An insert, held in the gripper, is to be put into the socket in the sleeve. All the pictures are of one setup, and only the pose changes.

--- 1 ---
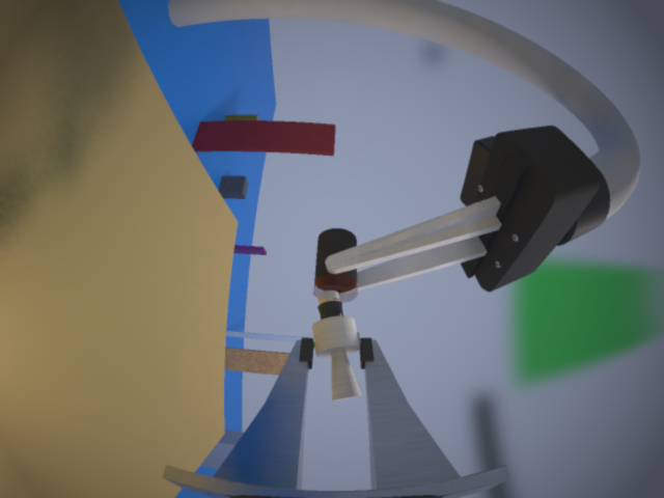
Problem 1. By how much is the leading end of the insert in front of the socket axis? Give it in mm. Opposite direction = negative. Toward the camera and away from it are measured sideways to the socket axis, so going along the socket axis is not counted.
+16
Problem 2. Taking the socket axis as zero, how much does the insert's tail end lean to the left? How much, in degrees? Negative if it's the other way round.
-11
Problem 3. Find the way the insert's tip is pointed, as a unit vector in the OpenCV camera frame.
[-0.17, -0.82, 0.55]

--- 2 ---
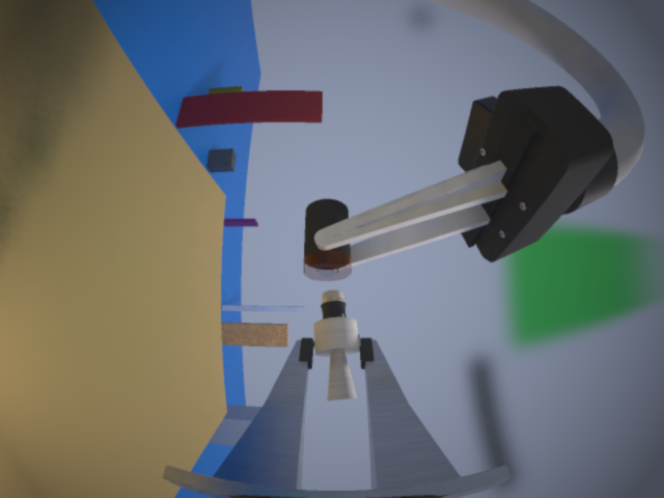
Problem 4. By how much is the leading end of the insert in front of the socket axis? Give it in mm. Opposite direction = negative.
-1
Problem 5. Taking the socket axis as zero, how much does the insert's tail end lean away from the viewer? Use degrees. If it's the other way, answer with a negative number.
-4
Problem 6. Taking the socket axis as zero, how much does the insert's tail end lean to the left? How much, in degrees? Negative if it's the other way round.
-4
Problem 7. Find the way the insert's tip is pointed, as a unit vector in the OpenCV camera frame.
[-0.09, -0.85, 0.52]

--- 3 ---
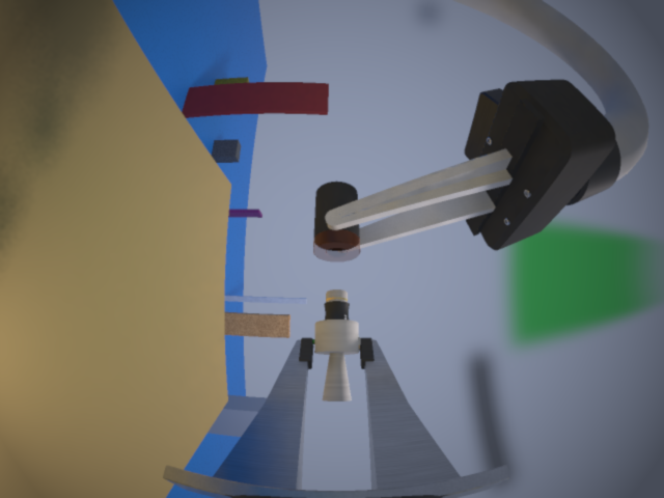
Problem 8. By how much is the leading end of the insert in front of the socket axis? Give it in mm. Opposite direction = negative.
0
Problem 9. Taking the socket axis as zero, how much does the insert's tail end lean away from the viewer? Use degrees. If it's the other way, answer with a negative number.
0
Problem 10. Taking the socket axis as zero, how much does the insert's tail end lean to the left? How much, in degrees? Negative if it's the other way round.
0
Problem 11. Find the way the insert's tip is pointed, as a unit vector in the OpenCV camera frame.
[0.00, -0.90, 0.43]

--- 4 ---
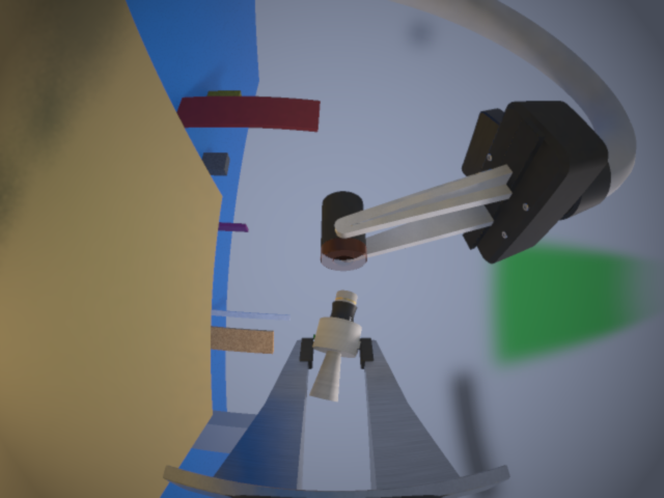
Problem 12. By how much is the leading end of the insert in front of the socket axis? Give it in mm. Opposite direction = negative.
0
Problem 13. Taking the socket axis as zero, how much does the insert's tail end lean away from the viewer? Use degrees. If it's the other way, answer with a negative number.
0
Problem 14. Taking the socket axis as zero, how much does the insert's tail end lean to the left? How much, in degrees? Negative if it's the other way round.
+13
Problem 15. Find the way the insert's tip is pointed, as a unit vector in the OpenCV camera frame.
[0.21, -0.85, 0.47]

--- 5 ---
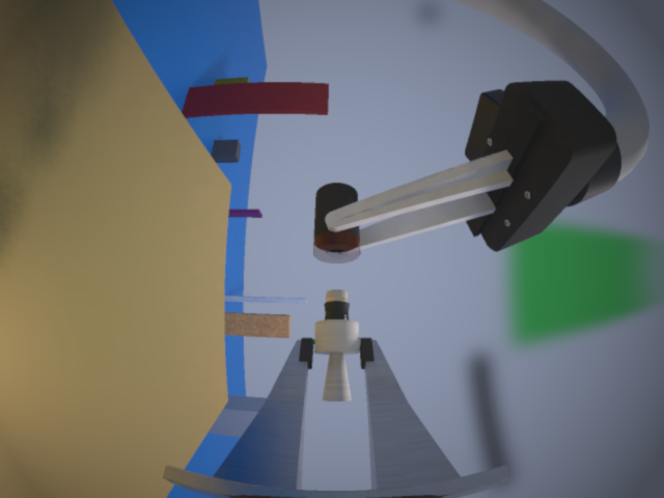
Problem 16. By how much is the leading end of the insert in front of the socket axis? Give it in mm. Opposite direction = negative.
0
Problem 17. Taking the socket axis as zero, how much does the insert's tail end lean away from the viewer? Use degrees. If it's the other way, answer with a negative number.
0
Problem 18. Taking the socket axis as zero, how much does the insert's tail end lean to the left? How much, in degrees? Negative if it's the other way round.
0
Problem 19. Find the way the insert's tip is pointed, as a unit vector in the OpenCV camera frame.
[0.00, -0.90, 0.43]
